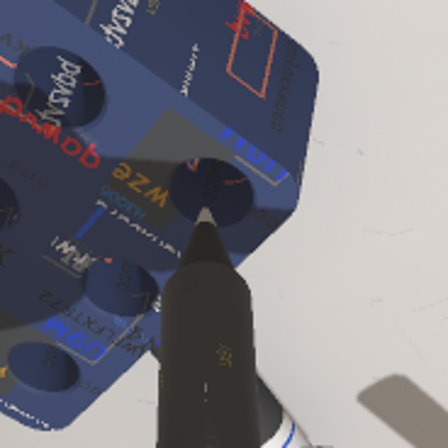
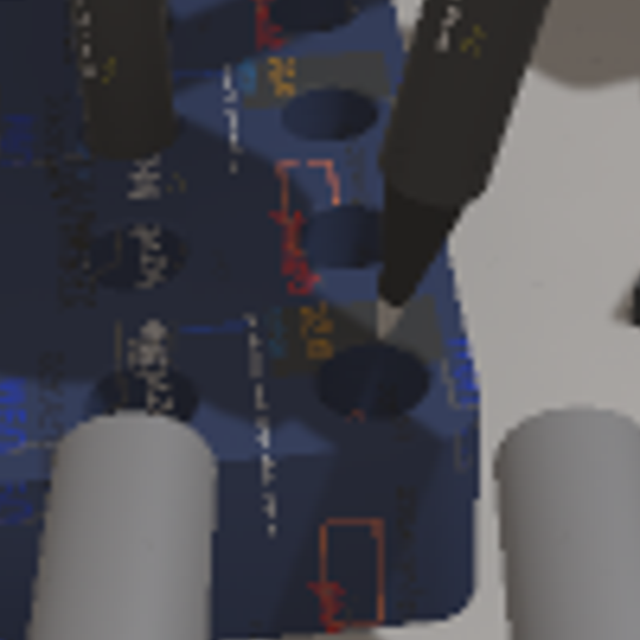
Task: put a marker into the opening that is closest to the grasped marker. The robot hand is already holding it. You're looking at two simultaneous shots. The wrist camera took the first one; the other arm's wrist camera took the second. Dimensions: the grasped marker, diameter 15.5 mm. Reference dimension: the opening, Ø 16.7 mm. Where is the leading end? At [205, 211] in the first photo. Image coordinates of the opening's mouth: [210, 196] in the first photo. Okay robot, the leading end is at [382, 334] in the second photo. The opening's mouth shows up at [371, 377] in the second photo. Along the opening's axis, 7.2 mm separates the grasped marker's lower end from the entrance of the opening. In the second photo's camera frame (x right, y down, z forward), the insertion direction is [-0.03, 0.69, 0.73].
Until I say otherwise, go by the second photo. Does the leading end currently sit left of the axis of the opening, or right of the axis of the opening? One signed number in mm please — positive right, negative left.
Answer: 2

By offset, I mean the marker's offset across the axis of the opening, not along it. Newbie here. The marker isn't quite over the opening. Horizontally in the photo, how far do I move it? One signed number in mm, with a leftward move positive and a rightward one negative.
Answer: +2 mm

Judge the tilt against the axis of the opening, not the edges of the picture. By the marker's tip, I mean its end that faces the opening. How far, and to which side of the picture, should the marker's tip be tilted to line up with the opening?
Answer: 14° to the right
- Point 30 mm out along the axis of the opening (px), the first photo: [185, 302]
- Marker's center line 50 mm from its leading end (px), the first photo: [207, 368]
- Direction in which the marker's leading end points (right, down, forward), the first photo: [-0.07, -0.68, 0.73]
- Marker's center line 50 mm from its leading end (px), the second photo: [469, 53]
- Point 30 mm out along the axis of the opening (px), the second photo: [367, 216]
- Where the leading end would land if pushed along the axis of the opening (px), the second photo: [383, 371]
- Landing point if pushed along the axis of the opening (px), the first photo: [211, 187]

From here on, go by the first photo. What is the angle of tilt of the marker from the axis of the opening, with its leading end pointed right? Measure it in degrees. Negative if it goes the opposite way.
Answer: -7

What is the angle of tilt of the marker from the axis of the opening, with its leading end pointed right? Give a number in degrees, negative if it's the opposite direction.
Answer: -7
